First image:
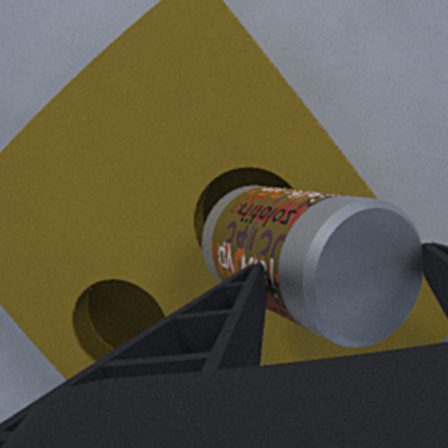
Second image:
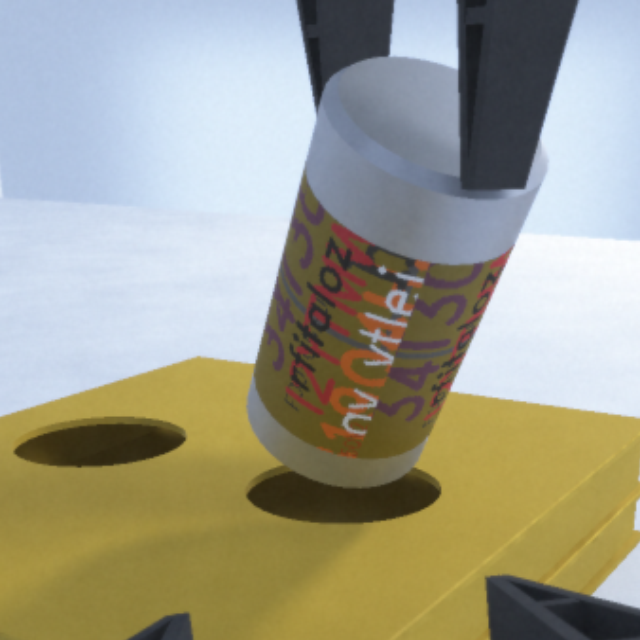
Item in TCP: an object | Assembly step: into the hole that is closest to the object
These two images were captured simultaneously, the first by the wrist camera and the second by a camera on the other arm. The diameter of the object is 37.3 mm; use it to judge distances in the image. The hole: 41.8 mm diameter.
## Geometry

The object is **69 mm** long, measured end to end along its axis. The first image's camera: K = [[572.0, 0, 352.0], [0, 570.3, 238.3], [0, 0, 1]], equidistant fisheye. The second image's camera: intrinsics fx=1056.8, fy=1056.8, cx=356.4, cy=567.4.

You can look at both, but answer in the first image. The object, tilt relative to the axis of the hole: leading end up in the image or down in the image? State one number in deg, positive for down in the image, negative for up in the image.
+4

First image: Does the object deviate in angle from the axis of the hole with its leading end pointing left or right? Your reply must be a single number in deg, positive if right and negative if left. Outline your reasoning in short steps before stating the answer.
Leading end at (250, 239)
50 mm back along its center line: (330, 263)
If it were straight, that would be at (231, 286)
The difference has a component of 97.6 px right
At about 3.77 px/mm, that's 97.6 / 3.77 = 25.9 mm
Its back end leans asin(25.9 / 50) = 31° that way, so its leading end points left
Answer: -31

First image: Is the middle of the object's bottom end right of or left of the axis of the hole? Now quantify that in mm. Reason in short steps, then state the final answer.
Leading end at (250, 239), hole at (249, 223)
Gap along the axis ≈ 14.6 mm
Pushed straight in, it lands at (254, 230)
Its miss has a component of 5.2 px right
Scale that way ≈ 2.69 px/mm
Offset = 5.2 / 2.69 = 1.9 mm
Answer: 1.9 mm right

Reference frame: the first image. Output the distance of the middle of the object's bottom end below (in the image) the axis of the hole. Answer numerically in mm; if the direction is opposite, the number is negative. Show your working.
Leading end at (250, 239), hole at (249, 223)
Gap along the axis ≈ 14.6 mm
Pushed straight in, it lands at (254, 230)
Its miss has a component of 6.8 px down in the image
Scale that way ≈ 2.65 px/mm
Offset = 6.8 / 2.65 = 2.6 mm
Answer: +2.6

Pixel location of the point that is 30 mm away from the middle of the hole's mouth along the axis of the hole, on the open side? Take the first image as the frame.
(239, 243)

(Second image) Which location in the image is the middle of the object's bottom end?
(334, 425)

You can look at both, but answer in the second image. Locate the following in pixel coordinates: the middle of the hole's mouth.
(343, 488)

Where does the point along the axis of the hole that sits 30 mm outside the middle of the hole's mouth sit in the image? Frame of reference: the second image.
(342, 347)

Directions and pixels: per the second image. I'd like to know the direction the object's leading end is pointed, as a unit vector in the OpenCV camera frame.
[-0.26, 0.60, 0.76]

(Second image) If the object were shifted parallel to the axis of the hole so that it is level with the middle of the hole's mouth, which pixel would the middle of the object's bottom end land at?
(335, 492)
